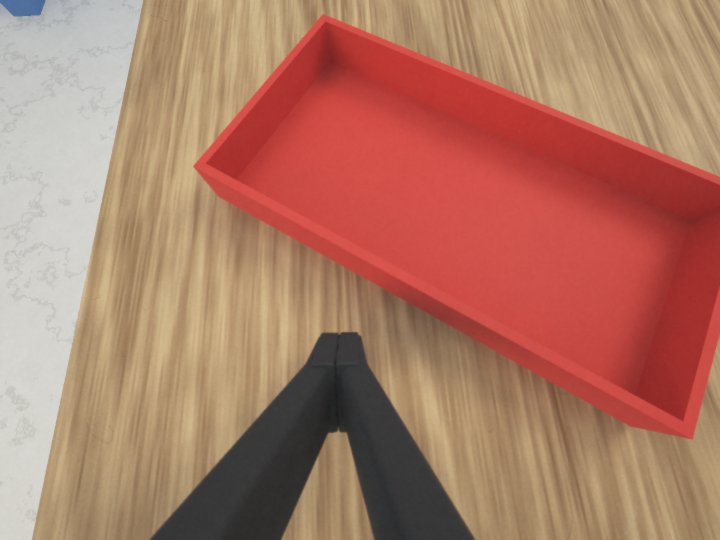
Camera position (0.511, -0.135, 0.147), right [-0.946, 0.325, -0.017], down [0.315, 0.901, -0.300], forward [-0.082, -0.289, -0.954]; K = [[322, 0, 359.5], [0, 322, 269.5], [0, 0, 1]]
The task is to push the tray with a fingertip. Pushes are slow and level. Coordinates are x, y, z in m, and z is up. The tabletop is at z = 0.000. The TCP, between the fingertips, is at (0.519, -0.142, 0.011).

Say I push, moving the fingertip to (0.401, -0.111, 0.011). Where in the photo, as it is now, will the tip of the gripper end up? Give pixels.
(637, 337)

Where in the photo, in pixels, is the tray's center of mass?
(454, 200)

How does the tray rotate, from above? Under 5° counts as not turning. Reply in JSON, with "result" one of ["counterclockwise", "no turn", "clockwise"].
{"result": "counterclockwise"}
